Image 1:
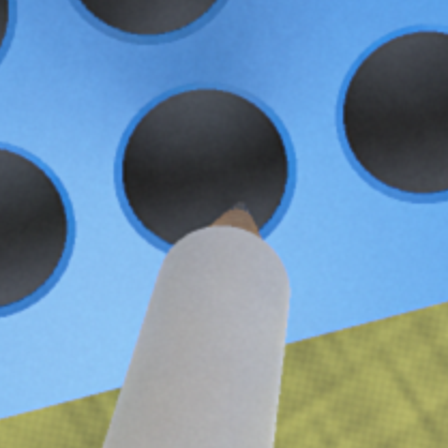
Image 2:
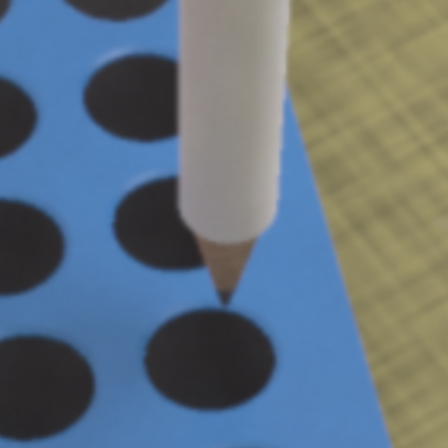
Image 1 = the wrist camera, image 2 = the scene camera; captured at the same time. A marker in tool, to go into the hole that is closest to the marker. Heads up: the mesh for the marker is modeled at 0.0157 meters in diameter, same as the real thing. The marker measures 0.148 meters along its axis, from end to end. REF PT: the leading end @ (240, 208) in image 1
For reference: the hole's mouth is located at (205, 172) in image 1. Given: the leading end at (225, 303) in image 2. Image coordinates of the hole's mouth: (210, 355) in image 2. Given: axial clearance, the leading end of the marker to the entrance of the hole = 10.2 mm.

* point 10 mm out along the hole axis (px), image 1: (210, 191)
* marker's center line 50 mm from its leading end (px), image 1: (212, 338)
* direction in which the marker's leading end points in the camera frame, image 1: [0.10, -0.13, 0.99]
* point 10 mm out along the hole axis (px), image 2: (210, 321)
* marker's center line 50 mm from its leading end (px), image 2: (230, 150)
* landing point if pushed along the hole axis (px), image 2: (224, 338)
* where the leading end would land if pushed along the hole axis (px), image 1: (234, 187)
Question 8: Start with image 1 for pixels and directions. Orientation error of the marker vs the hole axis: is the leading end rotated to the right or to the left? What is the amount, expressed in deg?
right, 8.2°
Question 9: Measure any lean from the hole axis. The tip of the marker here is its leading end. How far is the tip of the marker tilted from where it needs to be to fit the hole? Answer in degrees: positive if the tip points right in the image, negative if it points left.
+8.2°
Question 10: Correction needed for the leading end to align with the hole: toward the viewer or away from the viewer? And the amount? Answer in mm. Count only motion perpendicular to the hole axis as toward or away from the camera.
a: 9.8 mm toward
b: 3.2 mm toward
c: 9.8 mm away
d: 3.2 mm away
b
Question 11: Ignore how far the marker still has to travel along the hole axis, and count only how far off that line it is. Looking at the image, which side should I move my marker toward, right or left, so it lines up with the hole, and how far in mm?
Left, 3.2 mm
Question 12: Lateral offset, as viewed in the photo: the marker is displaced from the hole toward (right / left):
Right
